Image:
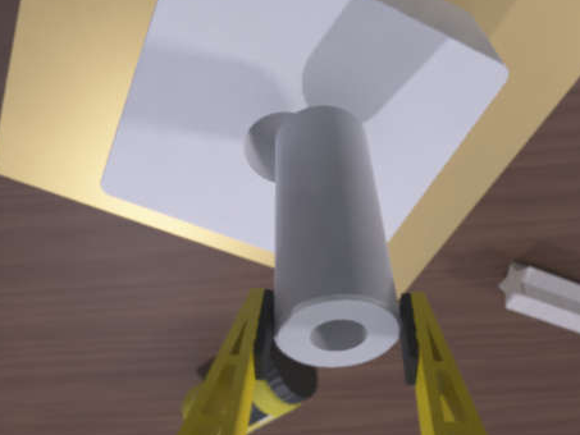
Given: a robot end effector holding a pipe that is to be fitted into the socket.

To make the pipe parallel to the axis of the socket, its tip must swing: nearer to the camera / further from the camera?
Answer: further

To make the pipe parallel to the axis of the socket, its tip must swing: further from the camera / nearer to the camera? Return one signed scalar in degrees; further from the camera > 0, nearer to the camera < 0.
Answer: 7

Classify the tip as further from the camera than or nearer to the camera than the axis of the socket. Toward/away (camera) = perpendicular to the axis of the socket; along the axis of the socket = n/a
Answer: nearer

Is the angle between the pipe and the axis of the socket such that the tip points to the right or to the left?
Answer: left

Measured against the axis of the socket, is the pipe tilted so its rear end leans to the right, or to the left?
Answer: right
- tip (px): (321,143)
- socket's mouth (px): (286,149)
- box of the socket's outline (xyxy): [243, 112, 329, 184]
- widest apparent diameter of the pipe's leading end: 92 px
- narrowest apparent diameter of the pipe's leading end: 71 px
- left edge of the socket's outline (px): (243,147)
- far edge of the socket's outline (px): (285,184)
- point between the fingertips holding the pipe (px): (337,304)
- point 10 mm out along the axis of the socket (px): (285,164)
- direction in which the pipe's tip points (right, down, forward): [-0.07, -0.68, 0.73]
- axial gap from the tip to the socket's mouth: 16 mm
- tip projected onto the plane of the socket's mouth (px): (321,120)
